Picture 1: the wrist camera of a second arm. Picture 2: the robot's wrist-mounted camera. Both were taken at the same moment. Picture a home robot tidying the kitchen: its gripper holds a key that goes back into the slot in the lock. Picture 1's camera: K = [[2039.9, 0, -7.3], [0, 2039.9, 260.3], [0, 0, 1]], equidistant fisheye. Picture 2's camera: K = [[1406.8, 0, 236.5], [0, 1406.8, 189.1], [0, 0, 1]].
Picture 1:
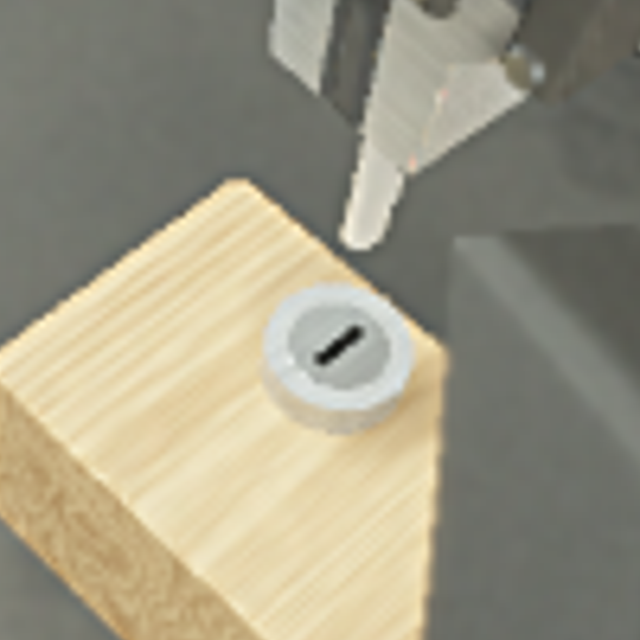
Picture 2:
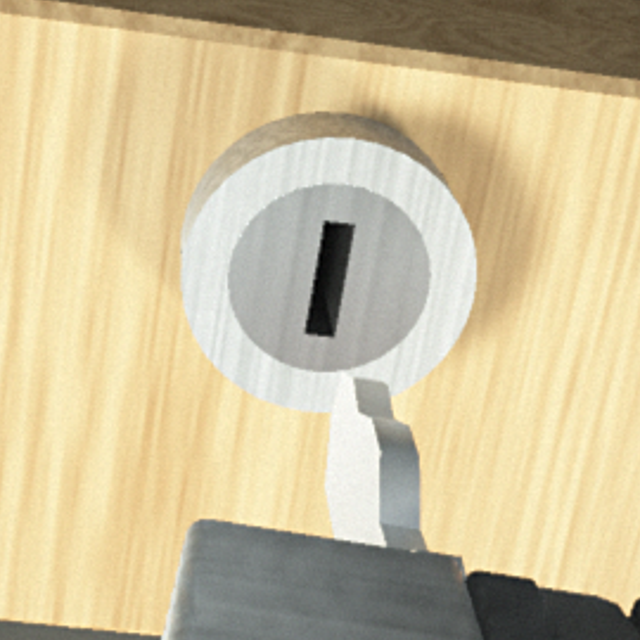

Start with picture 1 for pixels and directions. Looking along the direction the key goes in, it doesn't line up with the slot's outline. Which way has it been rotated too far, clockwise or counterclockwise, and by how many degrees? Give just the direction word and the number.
clockwise 3.4
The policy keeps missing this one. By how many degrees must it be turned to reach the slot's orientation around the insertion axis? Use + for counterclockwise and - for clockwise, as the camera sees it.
3.4°
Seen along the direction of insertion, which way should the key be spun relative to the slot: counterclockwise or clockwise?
It should be spun counterclockwise.
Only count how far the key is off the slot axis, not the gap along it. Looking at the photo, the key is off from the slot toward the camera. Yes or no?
No
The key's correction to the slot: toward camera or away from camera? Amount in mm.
Toward camera, 2.3 mm.
